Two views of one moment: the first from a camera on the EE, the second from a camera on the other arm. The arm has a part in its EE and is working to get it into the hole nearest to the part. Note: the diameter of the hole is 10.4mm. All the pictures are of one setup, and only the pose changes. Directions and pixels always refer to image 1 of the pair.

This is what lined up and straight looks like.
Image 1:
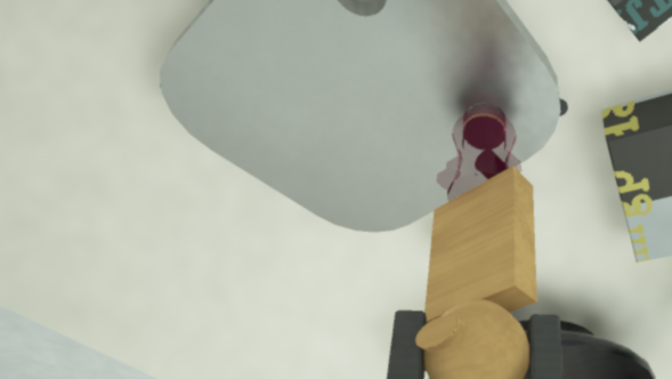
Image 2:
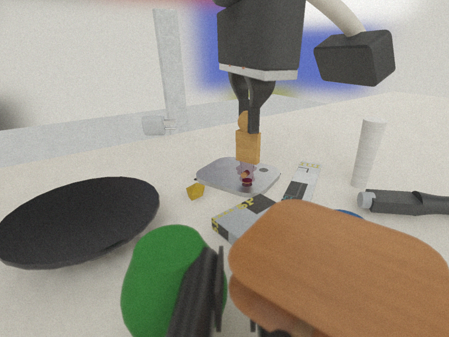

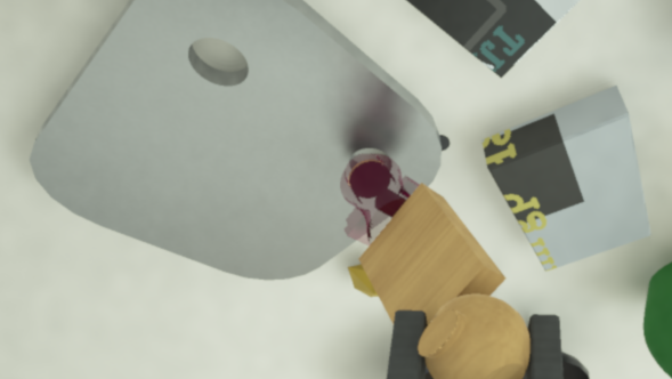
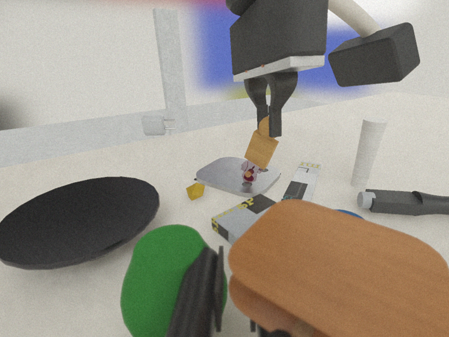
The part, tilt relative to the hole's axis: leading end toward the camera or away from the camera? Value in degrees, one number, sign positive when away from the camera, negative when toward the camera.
+13.4
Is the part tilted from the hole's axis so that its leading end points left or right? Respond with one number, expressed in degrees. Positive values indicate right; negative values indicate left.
-17.1
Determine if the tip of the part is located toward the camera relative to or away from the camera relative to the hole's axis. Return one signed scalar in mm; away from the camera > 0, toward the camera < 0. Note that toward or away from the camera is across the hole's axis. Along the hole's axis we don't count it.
-0.7
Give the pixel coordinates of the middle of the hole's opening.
(371, 164)
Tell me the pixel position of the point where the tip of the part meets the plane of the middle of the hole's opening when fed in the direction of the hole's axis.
(364, 162)
